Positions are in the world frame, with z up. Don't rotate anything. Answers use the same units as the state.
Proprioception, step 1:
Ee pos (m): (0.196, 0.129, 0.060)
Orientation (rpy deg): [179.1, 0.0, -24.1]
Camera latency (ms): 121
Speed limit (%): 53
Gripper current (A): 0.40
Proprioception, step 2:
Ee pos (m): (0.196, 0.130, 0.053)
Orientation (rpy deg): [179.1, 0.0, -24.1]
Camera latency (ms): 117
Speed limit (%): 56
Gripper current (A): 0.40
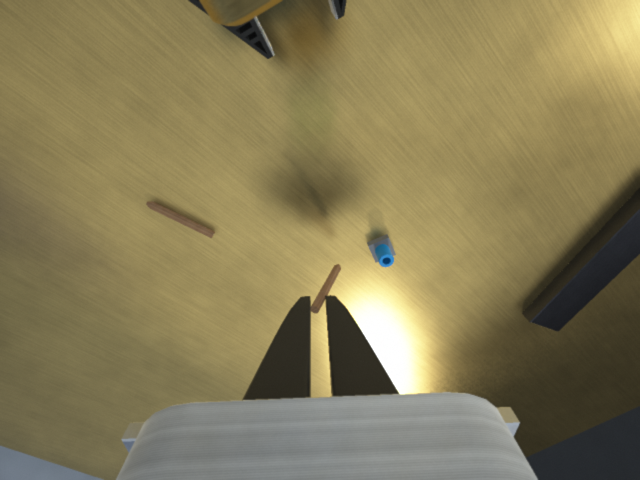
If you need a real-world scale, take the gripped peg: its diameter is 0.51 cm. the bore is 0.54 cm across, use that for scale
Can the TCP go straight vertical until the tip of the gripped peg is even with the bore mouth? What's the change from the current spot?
(0.000, 0.000, -0.001)
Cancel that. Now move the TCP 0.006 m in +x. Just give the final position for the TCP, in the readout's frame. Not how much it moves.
(0.202, 0.130, 0.053)
